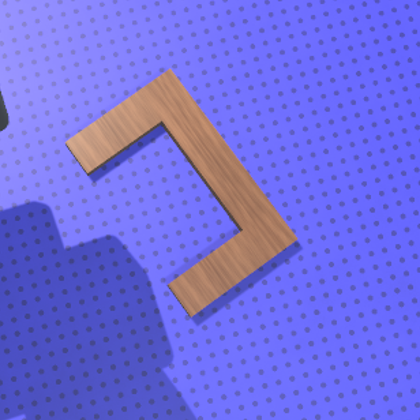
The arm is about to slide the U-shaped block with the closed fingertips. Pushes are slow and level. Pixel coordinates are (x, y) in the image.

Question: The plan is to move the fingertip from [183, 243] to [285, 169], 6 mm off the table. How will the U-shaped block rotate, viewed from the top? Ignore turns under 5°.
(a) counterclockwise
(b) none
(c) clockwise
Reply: a
